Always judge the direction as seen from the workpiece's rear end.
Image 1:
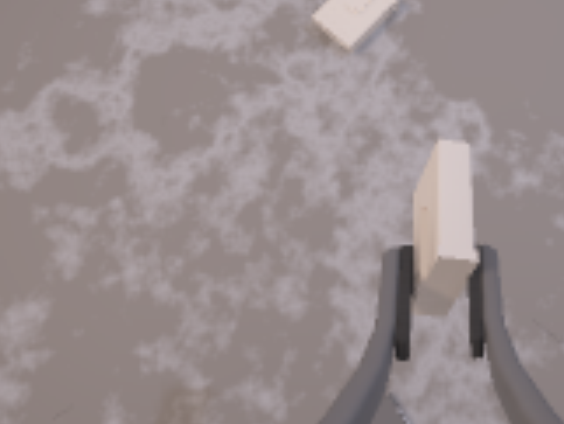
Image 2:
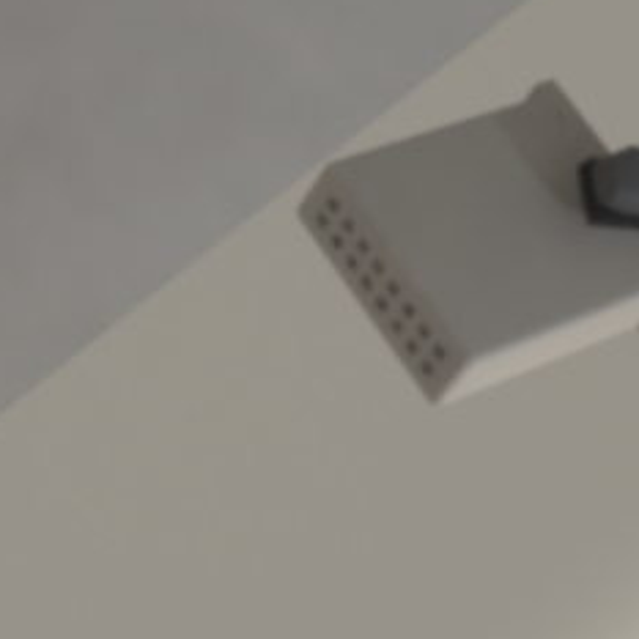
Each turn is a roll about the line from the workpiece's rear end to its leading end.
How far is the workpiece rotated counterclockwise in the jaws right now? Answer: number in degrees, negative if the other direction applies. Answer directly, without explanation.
-17
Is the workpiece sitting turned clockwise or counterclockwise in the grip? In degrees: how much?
clockwise, 17°
